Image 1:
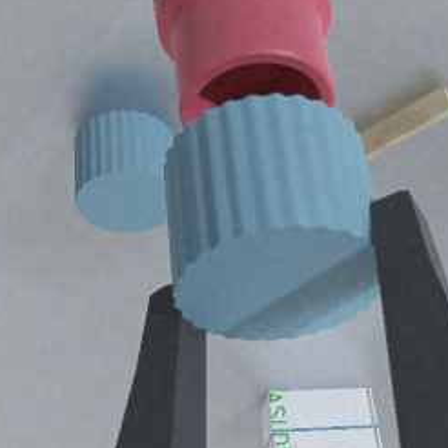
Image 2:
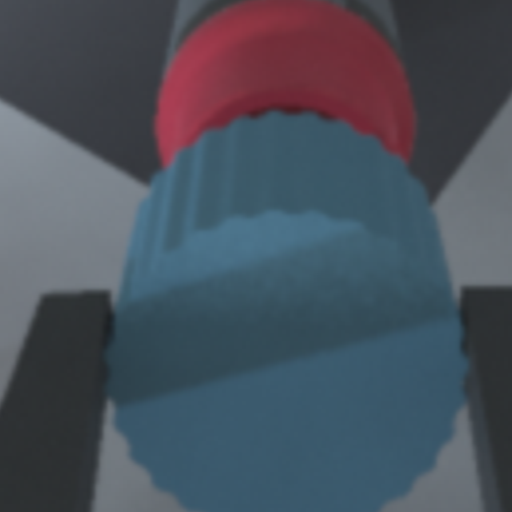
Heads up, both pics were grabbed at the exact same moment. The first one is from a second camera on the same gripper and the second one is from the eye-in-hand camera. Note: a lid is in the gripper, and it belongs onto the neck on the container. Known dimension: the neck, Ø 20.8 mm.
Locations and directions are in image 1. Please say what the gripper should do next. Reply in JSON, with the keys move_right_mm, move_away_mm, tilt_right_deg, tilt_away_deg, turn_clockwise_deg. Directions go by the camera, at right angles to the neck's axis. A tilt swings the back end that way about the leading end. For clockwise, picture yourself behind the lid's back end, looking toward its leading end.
{"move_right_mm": 0.2, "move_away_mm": 0.8, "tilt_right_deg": 0, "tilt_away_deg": 0, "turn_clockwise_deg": 0}
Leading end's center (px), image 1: (264, 164)
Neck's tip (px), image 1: (258, 110)
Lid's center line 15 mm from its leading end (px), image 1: (279, 264)
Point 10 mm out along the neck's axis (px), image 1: (266, 169)
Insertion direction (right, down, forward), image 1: [-0.13, -0.86, 0.50]
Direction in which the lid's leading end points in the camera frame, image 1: [-0.13, -0.86, 0.50]
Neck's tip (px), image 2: (286, 197)
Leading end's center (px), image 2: (285, 258)
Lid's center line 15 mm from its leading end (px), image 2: (286, 352)
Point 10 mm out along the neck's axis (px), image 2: (287, 249)
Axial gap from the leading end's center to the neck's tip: 10 mm
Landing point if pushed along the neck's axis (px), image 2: (285, 207)
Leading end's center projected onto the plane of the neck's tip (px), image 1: (255, 106)
